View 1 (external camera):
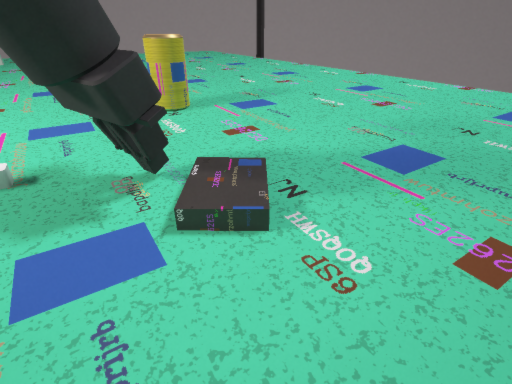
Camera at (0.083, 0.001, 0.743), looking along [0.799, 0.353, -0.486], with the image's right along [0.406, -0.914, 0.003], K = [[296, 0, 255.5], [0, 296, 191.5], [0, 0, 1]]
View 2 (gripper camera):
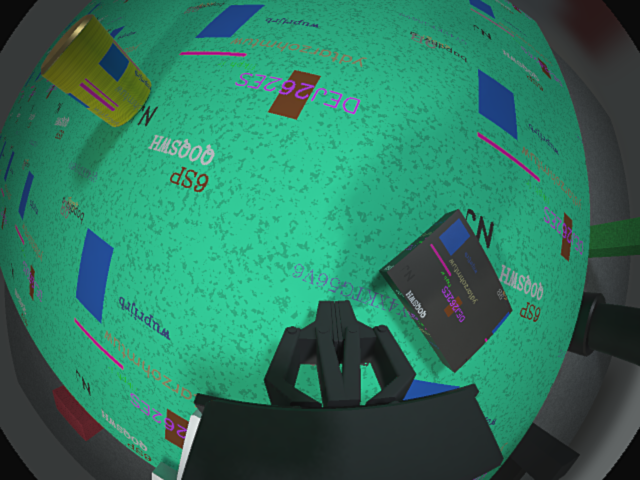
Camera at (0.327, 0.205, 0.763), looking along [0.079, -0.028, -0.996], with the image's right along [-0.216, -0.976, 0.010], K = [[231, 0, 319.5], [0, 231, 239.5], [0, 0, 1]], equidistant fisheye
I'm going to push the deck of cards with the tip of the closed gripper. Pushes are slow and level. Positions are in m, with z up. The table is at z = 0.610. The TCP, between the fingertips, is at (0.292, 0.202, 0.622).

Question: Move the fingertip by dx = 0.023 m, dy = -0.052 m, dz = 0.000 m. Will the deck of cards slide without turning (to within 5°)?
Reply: No

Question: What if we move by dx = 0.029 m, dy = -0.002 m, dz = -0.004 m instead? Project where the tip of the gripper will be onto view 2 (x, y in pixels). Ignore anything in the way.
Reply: (326, 267)

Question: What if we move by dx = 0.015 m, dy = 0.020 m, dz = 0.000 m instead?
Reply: (296, 297)
